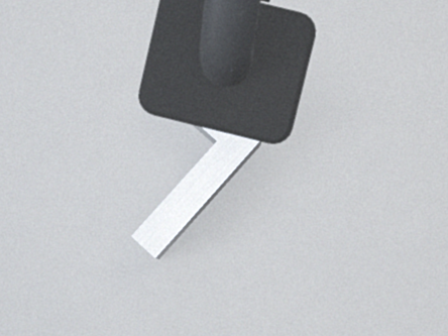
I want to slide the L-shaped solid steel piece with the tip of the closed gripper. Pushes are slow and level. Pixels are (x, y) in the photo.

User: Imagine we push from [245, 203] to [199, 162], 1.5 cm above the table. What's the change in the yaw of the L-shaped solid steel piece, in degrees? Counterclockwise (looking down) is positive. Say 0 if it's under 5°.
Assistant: 0
